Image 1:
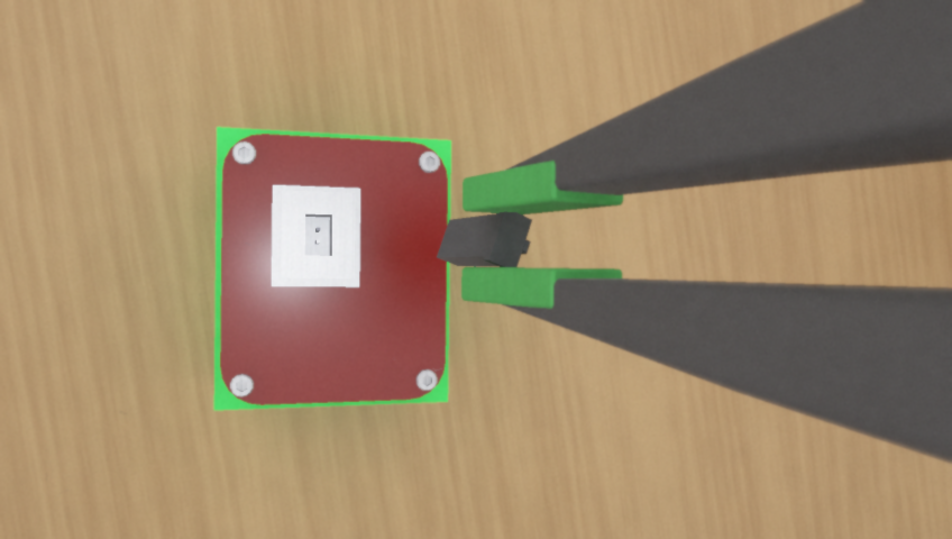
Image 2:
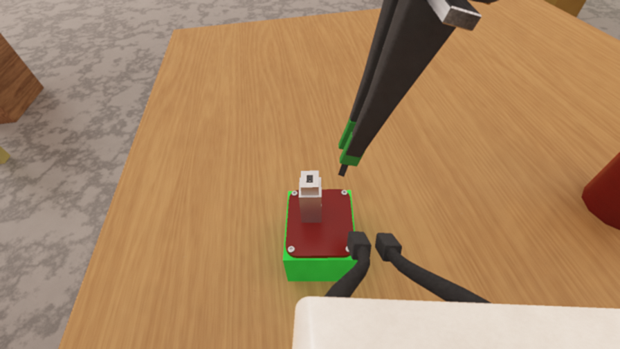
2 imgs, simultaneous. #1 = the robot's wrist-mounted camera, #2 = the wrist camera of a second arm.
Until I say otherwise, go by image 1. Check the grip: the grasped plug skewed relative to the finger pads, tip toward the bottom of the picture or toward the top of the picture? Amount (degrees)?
0 deg

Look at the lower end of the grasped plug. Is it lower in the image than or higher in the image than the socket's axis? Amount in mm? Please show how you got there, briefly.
Tip at (453, 243), socket at (318, 235)
Gap along the axis ≈ 8.1 mm
Pushed straight in, it lands at (444, 243)
Its miss has a component of 8.1 px toward the bottom of the picture
Scale that way ≈ 4.86 px/mm
Offset = 8.1 / 4.86 = 1.7 mm
Answer: 1.7 mm lower

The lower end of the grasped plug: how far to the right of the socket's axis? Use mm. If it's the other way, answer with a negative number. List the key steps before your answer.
Tip at (453, 243), socket at (318, 235)
Gap along the axis ≈ 8.1 mm
Pushed straight in, it lands at (444, 243)
Its miss has a component of 125.8 px to the right
Scale that way ≈ 4.86 px/mm
Offset = 125.8 / 4.86 = 25.9 mm
Answer: 25.9

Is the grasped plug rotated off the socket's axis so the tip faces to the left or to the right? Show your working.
Tip at (453, 243)
20 mm back along its center line: (500, 240)
If it were straight, that would be at (478, 240)
The difference has a component of 22.1 px to the right
At about 5.54 px/mm, that's 22.1 / 5.54 = 4.0 mm
Its rear end leans asin(4.0 / 20) = 12° that way, so its tip points to the left
Answer: left

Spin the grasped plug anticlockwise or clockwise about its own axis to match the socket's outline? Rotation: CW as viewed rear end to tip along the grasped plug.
anticlockwise

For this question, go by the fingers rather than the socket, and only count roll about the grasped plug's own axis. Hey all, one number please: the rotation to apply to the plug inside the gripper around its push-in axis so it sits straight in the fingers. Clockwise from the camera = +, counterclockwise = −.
-20°

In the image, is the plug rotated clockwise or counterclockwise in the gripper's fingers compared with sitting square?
clockwise
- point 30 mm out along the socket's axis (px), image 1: (326, 228)
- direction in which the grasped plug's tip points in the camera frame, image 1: [-0.44, -0.01, 0.90]
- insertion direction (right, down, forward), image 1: [-0.25, -0.01, 0.97]
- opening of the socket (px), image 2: (309, 178)
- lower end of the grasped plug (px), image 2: (342, 172)
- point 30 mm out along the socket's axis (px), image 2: (308, 152)
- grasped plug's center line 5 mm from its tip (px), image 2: (343, 168)
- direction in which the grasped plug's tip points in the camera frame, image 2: [-0.16, 0.66, 0.74]
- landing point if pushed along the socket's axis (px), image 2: (341, 179)
